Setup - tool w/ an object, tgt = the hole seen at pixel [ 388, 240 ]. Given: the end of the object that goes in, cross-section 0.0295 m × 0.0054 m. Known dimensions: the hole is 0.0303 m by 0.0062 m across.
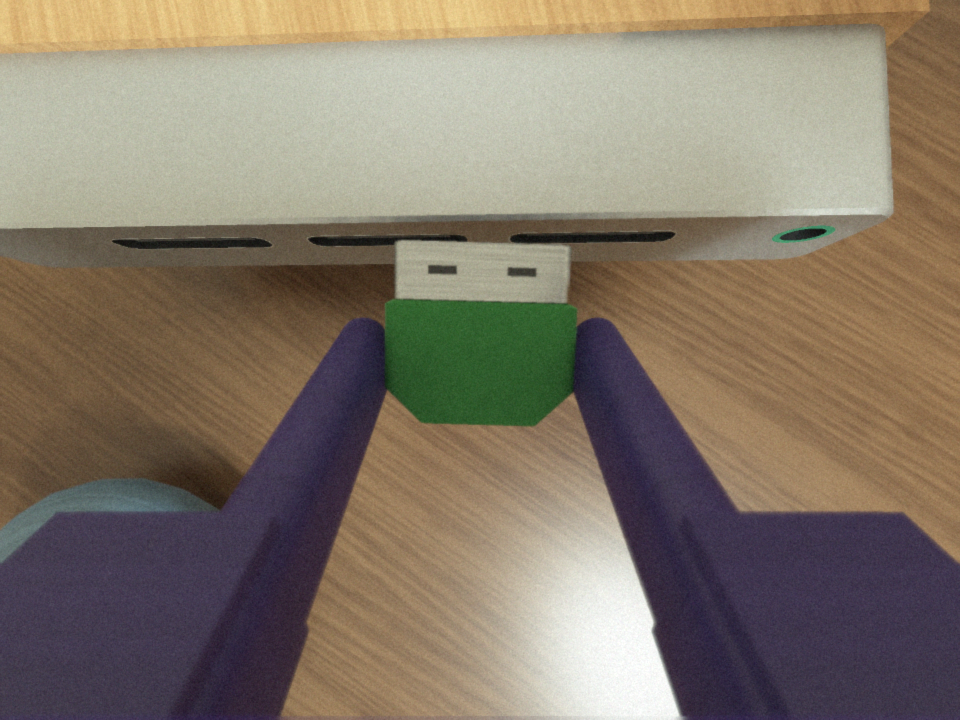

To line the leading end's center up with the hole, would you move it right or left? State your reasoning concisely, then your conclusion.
Leading end at (483, 244), hole at (388, 240)
Gap along the axis ≈ 4.0 mm
Pushed straight in, it lands at (483, 221)
Its miss has a component of 94.3 px right
Scale that way ≈ 5.59 px/mm
Offset = 94.3 / 5.59 = 16.9 mm
=> Left
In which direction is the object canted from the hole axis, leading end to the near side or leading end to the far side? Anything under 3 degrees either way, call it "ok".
Near side
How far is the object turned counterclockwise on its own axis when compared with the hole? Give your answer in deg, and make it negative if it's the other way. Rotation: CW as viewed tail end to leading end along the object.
-3
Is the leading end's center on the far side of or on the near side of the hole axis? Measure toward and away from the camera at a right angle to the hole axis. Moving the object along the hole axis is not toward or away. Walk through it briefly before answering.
Leading end at (483, 244), hole at (388, 240)
Gap along the axis ≈ 4.0 mm
Pushed straight in, it lands at (483, 221)
Its miss has a component of 22.3 px to the near side
Scale that way ≈ 1.84 px/mm
Offset = 22.3 / 1.84 = 12.1 mm
=> Near side
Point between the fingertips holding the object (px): (480, 355)
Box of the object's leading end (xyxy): [394, 240, 570, 249]
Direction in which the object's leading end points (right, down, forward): [0.03, -0.99, -0.10]
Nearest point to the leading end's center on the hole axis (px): (388, 261)
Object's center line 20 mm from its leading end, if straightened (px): (483, 363)
